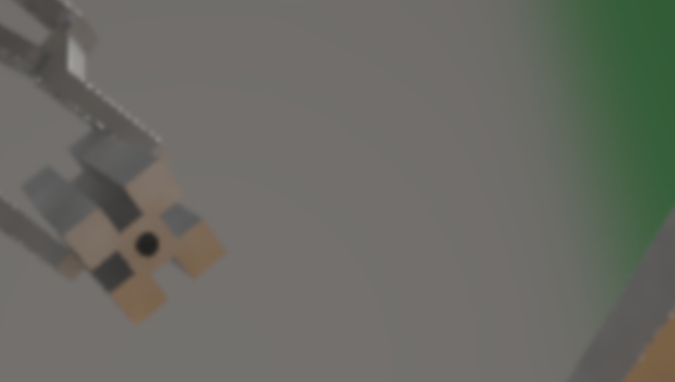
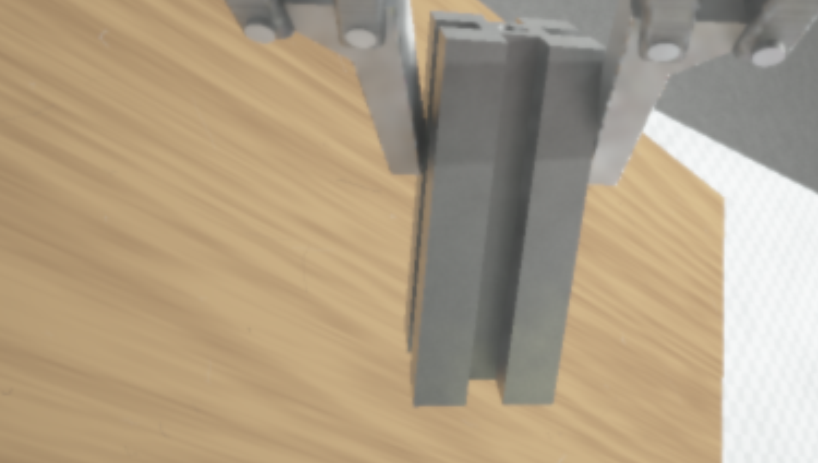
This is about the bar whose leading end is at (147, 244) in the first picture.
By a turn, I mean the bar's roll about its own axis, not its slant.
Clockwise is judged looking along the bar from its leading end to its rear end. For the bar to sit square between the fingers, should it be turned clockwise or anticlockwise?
anticlockwise
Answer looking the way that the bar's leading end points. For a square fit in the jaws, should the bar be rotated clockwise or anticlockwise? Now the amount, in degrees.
clockwise, 11°
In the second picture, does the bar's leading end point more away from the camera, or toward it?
away
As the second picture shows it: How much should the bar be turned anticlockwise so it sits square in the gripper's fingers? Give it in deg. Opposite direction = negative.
-11
